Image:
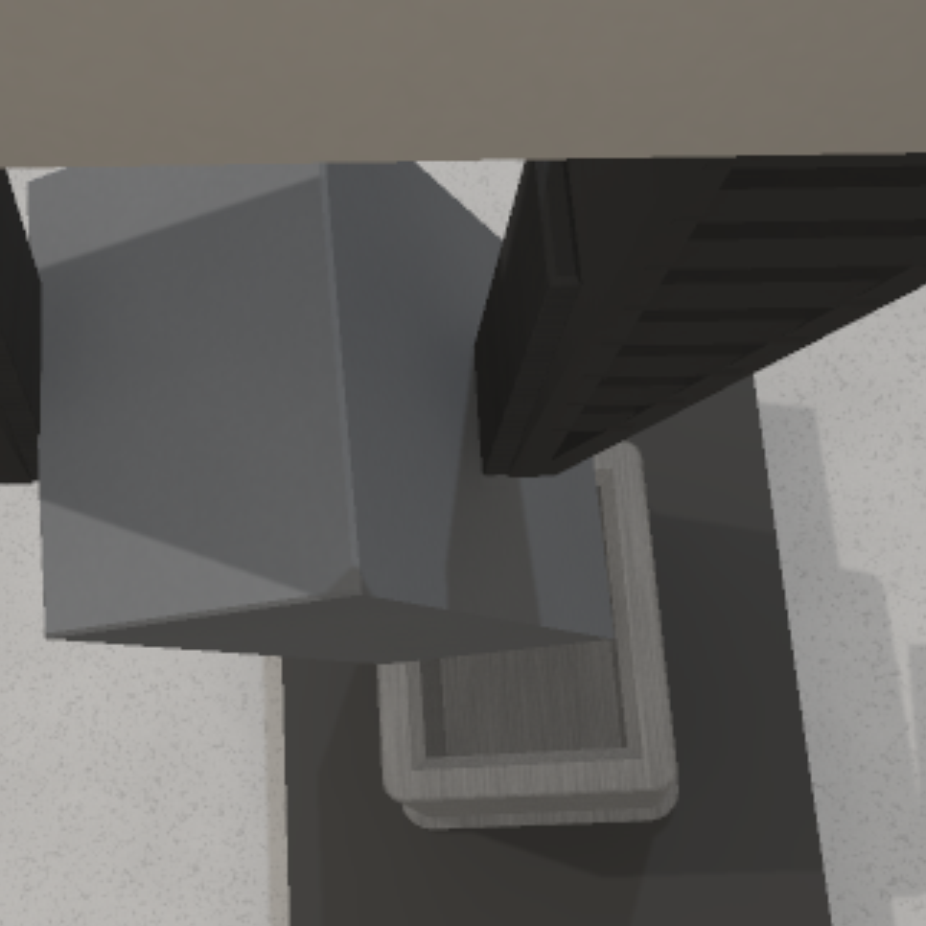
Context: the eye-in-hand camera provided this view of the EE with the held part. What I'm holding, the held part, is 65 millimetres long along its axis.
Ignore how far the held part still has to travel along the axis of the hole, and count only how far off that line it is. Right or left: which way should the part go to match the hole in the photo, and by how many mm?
Right, 0.9 mm
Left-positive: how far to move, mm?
-0.9 mm
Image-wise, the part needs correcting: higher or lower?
Lower
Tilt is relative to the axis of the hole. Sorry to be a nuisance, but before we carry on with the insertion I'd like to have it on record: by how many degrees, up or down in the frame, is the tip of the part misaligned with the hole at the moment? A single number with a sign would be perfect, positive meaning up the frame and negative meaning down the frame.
+7°
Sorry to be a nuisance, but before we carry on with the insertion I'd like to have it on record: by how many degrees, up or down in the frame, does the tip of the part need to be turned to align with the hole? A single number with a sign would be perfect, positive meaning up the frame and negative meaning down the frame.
-7°
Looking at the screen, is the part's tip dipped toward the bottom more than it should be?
No
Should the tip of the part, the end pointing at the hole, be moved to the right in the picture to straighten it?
No
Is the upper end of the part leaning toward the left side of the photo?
Yes
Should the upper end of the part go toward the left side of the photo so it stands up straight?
No
